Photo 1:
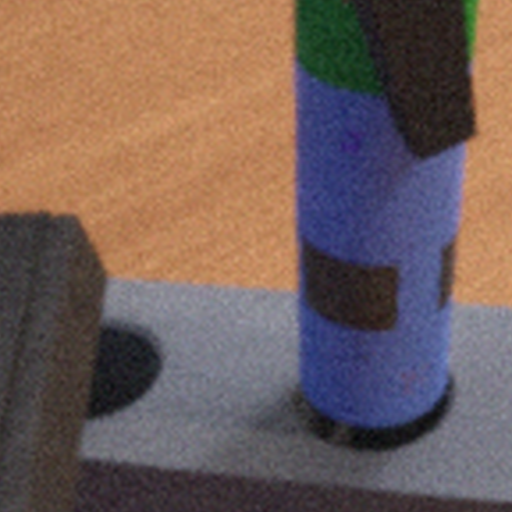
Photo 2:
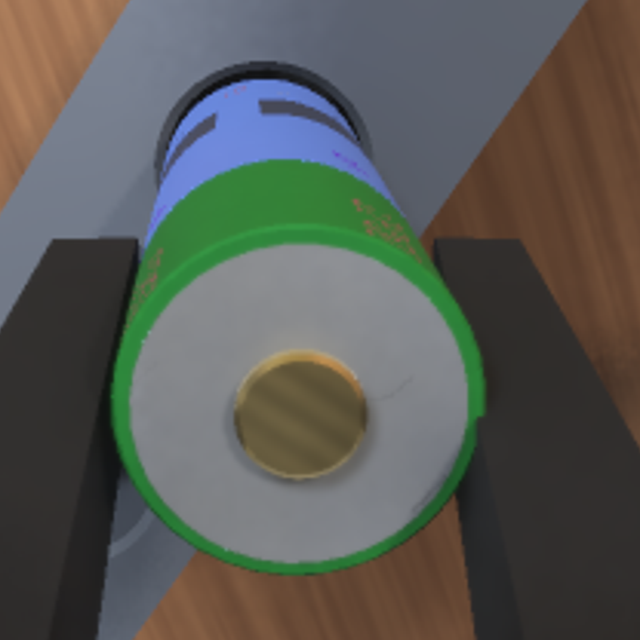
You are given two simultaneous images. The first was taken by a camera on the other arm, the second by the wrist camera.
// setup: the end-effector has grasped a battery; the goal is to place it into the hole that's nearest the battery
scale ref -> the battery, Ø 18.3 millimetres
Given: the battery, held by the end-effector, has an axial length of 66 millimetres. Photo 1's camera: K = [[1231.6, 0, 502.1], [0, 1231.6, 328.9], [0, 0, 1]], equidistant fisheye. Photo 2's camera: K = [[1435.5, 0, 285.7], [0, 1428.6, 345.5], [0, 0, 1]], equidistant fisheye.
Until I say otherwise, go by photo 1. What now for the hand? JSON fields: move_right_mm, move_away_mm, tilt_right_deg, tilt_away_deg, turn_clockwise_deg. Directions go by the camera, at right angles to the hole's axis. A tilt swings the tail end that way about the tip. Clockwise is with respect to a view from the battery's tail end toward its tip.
{"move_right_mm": -0.1, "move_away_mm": 0.1, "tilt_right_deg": -5, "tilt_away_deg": 2, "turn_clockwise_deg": 0}
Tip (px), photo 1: (372, 375)
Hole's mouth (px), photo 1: (373, 393)
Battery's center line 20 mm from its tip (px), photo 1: (376, 248)
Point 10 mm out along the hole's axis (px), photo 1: (368, 332)
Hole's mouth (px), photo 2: (264, 169)
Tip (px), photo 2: (263, 176)
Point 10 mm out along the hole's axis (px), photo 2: (260, 196)
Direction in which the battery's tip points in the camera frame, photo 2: [-0.04, -0.29, 0.96]
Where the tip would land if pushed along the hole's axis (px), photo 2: (265, 168)
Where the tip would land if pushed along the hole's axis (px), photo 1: (374, 393)
